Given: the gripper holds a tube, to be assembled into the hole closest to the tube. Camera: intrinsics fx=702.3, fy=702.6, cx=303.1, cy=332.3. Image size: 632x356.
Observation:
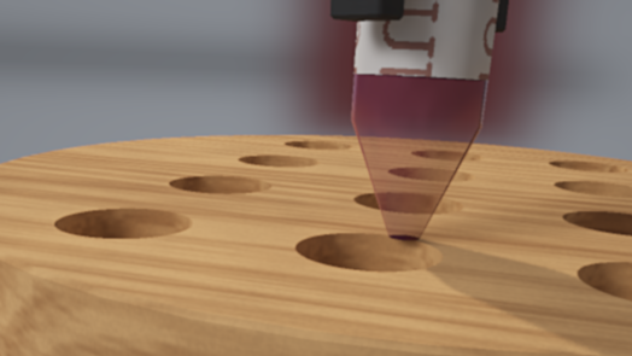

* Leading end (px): (404, 237)
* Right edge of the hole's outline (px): (442, 256)
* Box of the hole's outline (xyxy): [295, 232, 442, 271]
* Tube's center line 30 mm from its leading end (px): (422, 60)
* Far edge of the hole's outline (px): (371, 233)
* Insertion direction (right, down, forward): [-0.04, 0.93, 0.37]
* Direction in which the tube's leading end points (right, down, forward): [-0.05, 0.94, 0.33]
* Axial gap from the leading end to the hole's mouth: 0.3 mm
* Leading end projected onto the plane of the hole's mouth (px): (403, 239)
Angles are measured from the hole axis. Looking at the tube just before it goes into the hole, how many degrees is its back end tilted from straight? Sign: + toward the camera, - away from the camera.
-2°
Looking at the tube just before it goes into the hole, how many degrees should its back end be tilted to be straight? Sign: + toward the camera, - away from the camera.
+2°
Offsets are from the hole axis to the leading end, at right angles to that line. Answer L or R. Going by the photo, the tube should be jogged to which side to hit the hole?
L
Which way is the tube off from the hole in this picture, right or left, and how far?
Right, 6.0 mm
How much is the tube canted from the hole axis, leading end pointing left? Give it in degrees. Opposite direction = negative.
0
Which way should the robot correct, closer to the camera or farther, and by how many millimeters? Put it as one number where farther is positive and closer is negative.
-10.1 mm
